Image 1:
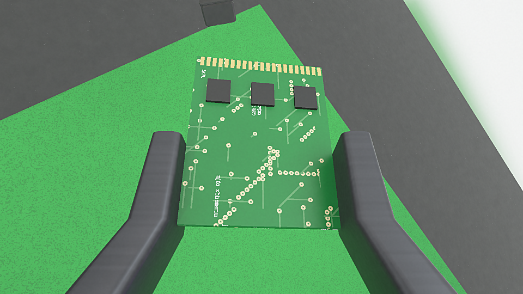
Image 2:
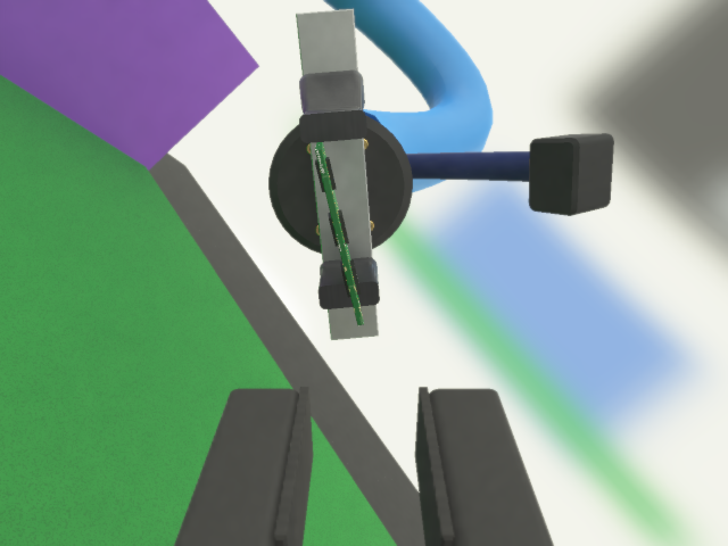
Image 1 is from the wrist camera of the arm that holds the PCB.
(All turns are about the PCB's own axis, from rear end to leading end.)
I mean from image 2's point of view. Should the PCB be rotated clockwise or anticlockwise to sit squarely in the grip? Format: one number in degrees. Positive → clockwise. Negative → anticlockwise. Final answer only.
8
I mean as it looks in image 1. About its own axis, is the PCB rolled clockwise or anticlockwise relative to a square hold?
Clockwise
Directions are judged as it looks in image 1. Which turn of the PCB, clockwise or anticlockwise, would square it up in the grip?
Anticlockwise
